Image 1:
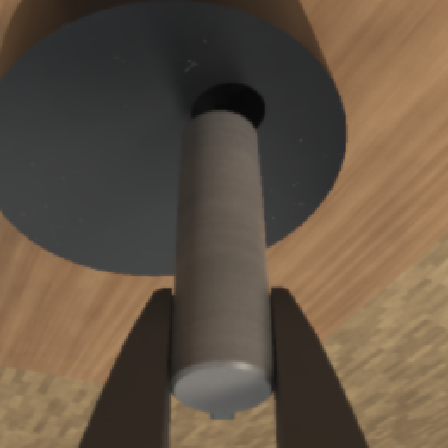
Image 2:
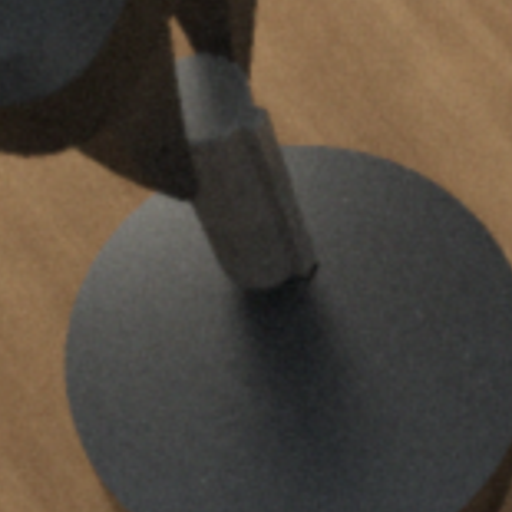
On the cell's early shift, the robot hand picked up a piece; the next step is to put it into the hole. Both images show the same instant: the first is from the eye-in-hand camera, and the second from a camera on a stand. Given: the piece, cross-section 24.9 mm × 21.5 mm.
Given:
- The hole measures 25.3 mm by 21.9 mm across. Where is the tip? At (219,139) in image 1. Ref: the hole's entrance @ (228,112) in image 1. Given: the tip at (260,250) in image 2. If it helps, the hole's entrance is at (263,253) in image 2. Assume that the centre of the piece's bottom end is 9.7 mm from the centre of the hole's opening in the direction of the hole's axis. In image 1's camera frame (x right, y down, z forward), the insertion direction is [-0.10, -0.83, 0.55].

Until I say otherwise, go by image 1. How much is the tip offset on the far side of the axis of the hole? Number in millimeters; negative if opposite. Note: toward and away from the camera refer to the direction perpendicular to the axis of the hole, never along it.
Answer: 1.2
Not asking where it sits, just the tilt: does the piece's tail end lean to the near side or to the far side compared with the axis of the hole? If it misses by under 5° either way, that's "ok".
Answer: ok
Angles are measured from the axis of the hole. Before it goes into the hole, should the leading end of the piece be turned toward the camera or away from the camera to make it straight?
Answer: toward
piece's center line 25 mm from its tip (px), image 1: (220,200)
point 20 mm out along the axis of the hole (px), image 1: (237,158)
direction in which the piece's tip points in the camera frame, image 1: [0.00, -0.81, 0.58]
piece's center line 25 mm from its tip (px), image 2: (243,208)
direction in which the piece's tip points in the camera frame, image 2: [0.10, 0.36, 0.93]
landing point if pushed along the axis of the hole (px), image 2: (263,268)
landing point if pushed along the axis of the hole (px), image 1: (216,118)
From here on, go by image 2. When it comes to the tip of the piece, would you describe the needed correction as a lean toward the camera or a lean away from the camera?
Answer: Toward
